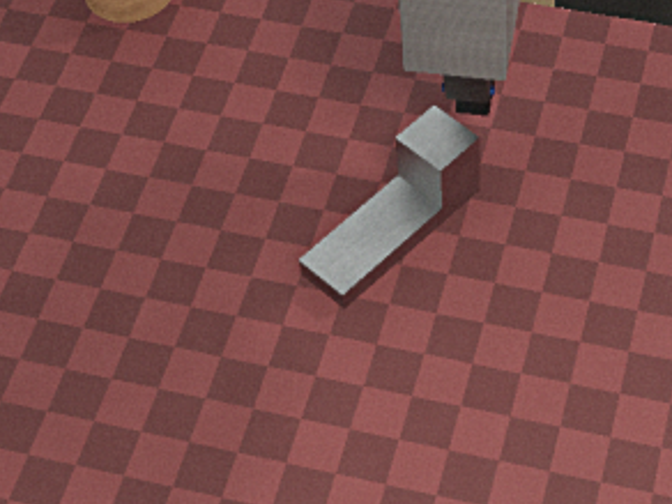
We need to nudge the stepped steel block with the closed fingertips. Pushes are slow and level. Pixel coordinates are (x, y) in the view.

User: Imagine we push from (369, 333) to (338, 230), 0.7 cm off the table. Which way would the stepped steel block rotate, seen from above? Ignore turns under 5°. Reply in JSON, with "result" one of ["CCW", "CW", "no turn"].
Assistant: {"result": "CW"}
